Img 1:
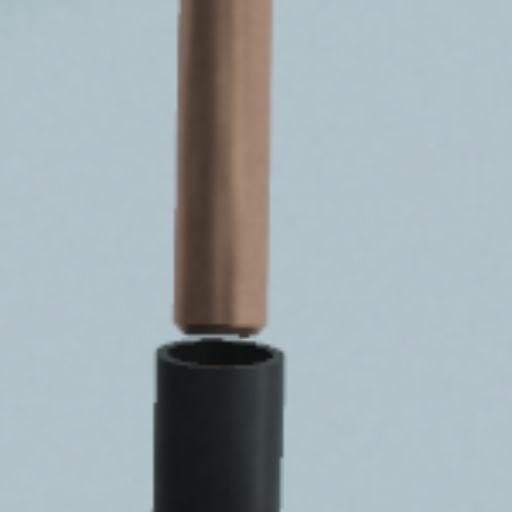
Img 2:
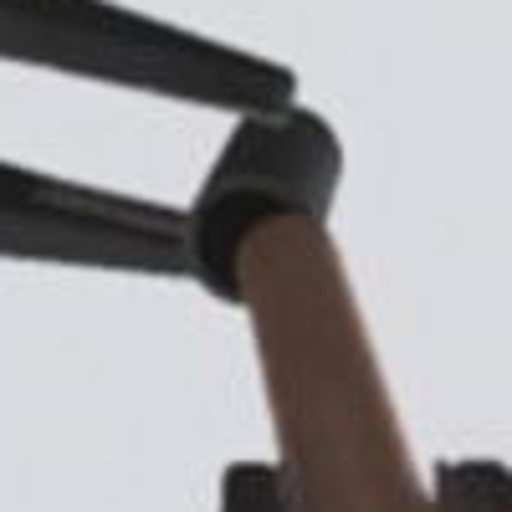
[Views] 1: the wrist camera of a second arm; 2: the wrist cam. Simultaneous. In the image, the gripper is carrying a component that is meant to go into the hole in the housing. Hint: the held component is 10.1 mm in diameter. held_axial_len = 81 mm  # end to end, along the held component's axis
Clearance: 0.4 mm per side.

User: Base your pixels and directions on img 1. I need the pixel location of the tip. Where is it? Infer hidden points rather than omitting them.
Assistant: (220, 335)

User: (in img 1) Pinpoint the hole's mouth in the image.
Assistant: (220, 353)

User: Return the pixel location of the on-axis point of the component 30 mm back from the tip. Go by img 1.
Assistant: (224, 54)

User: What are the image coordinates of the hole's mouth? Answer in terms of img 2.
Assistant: (249, 242)

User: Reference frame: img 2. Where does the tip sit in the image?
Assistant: (288, 259)

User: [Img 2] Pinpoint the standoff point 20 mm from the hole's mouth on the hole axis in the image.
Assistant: (223, 305)

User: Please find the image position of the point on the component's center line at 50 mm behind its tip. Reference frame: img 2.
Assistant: (355, 492)

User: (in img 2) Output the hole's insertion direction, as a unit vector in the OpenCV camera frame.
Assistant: [0.18, -0.19, 0.97]

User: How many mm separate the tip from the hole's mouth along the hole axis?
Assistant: 0.9 mm

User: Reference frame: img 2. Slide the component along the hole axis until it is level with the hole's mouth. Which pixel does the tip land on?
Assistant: (289, 256)

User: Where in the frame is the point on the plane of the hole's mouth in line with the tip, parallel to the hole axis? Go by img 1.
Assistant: (219, 344)

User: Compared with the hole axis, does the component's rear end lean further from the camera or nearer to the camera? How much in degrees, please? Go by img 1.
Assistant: Further, 12°

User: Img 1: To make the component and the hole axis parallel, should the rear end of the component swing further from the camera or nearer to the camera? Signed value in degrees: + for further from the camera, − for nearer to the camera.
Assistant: -12

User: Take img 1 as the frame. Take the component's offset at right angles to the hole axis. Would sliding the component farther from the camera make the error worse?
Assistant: Yes

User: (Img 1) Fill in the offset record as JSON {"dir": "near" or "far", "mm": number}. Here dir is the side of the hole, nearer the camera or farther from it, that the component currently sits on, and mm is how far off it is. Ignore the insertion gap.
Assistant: {"dir": "far", "mm": 4.1}
